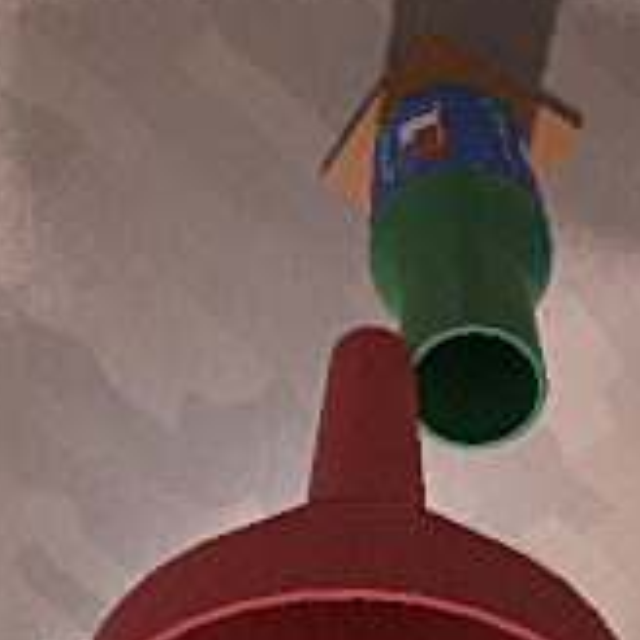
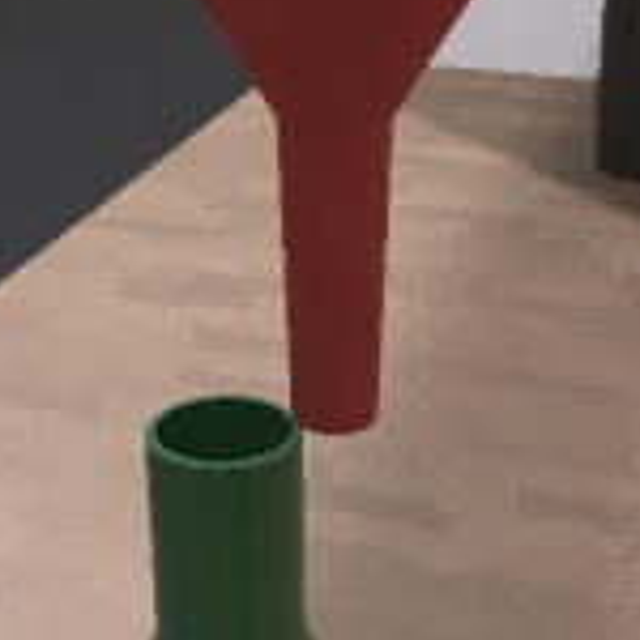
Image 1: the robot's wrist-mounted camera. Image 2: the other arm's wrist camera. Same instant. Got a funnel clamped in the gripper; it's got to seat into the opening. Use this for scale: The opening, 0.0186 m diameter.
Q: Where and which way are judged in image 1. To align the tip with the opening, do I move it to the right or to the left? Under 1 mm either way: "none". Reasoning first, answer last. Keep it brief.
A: Tip at (371, 362), opening at (473, 389)
Gap along the axis ≈ 0.4 mm
Pushed straight in, it lands at (371, 361)
Its miss has a component of 101.1 px to the left
Scale that way ≈ 7.1 px/mm
Offset = 101.1 / 7.1 = 14.2 mm
Final answer: right
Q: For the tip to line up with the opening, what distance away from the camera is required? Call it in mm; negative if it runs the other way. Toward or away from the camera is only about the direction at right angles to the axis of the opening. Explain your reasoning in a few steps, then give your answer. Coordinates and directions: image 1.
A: Image 1: tip at (371, 362), opening at (473, 389)
Image 2: tip at (334, 415), opening at (223, 428)
Let g be the gap along the axis, d the offset away from image 1's camera, and s the offset to the right in image 1
s ≈ -14.2 mm
In image 1 it looks -5.1 mm out along the axis: 0.5 g + 0.86 d + 0.07 s = -5.1
In image 2 it looks 1.3 mm out along the axis: 0.88 g + 0.41 d - 0.22 s = 1.3
Solving: g = 0.2 mm, d = -4.9 mm
Final answer: 4.9
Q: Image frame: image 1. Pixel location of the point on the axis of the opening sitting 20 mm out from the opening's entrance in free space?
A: (480, 466)
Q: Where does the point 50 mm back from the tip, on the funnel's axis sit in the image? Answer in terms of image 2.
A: (334, 48)
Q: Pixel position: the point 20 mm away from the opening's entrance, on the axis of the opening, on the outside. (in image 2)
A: (219, 290)
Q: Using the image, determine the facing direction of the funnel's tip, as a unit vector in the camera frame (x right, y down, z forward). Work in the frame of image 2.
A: [0.01, 0.88, 0.47]
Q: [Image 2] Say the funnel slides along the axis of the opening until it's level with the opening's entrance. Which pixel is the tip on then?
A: (334, 417)
